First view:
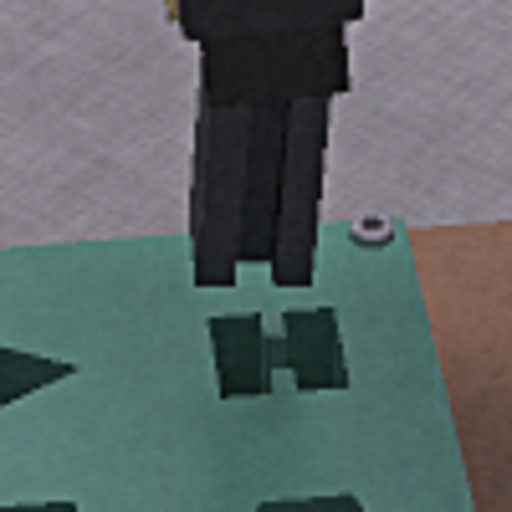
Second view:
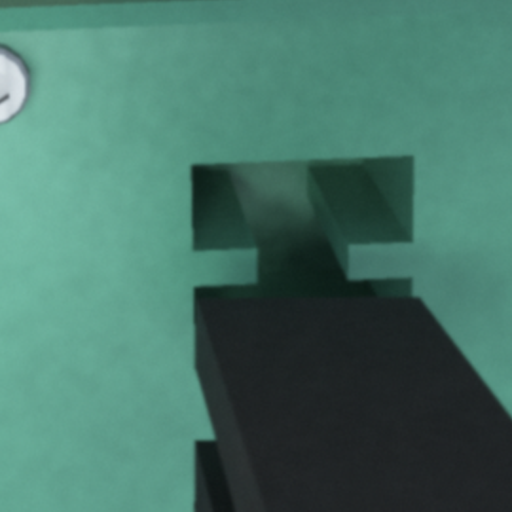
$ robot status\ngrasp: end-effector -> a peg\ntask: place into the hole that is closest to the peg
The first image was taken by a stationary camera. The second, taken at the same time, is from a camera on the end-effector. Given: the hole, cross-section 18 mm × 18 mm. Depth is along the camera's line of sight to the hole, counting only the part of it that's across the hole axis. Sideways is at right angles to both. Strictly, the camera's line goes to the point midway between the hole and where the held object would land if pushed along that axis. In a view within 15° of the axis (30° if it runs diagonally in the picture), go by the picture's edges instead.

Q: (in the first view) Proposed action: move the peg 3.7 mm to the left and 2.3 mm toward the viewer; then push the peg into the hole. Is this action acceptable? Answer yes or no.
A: No. That move goes the wrong way. Tilt the peg's back end 4.9 degrees to the left, pivoting on its tip. Roll it 2.2 degrees anticlockwise, as seen from its back end. Move the peg 3.7 mm to the right and 2.3 mm toward the viewer. Then guide it straight in.
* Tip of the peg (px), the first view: (249, 251)
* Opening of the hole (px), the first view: (278, 352)
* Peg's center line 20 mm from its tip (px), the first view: (260, 133)
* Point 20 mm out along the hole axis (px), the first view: (276, 238)
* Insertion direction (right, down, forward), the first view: [-0.03, 0.76, 0.65]
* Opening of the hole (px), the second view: (302, 264)
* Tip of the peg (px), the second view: (305, 404)
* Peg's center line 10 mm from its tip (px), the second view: (335, 471)
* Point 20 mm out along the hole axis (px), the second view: (355, 386)
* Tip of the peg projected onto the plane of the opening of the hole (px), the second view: (270, 304)
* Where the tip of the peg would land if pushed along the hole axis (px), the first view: (251, 342)

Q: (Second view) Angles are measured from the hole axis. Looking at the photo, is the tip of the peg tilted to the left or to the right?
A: To the left.

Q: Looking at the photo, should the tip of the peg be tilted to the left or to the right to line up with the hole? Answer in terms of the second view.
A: To the right.

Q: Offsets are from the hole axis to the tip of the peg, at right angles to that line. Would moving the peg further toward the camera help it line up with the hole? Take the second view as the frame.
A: Yes
